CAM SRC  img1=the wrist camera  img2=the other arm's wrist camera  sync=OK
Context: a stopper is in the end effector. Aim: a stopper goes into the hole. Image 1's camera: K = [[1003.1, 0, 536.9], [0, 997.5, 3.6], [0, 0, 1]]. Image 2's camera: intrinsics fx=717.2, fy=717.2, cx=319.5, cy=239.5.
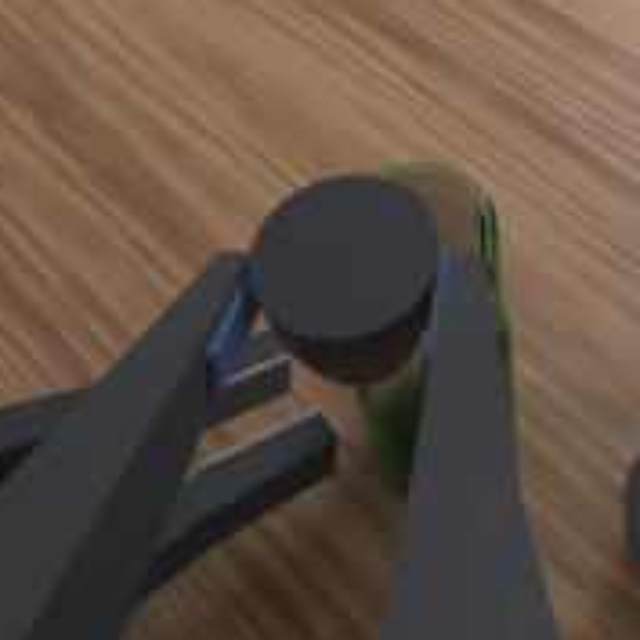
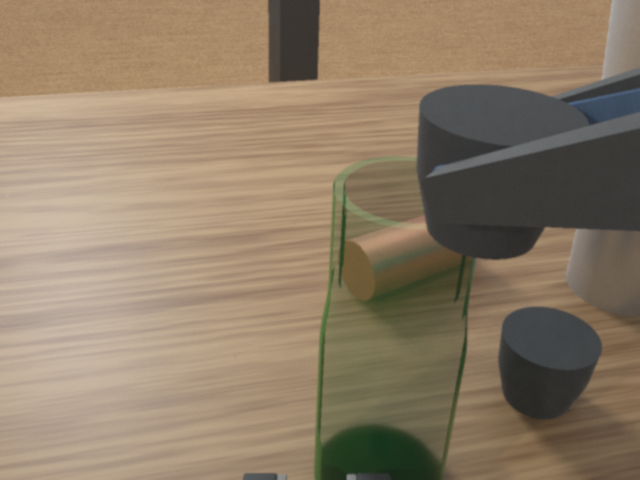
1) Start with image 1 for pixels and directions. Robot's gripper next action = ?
Shift the stopper 12 mm right and 17 mm away from the camera. Then push it straight in.

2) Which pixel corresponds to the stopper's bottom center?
(362, 327)

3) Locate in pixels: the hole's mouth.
(410, 232)

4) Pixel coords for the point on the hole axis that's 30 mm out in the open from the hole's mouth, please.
(394, 134)

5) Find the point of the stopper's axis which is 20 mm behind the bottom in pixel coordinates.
(348, 267)

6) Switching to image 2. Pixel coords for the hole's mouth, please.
(409, 189)

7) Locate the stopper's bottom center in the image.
(480, 230)

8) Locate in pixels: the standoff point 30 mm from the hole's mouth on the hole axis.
(424, 54)

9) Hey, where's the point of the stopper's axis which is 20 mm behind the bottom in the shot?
(498, 136)

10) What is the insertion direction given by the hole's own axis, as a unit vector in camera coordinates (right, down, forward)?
[-0.03, 0.84, 0.53]

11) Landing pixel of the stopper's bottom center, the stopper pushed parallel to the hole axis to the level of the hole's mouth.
(480, 231)

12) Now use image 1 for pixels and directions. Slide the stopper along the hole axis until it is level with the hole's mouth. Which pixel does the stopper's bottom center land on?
(362, 328)

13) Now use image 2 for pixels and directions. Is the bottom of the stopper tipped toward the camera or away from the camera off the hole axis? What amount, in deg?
toward, 1 degree
